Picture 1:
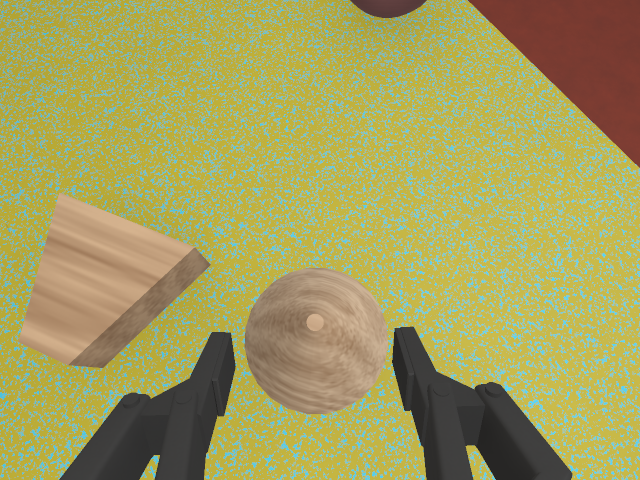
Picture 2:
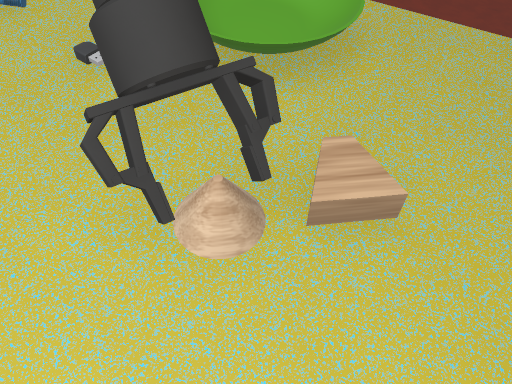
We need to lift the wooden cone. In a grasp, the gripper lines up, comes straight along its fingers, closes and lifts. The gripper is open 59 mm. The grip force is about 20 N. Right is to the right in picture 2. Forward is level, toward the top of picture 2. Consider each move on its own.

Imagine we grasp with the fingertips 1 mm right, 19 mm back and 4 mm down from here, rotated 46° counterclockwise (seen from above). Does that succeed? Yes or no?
No

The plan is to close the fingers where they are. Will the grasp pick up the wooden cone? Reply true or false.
false
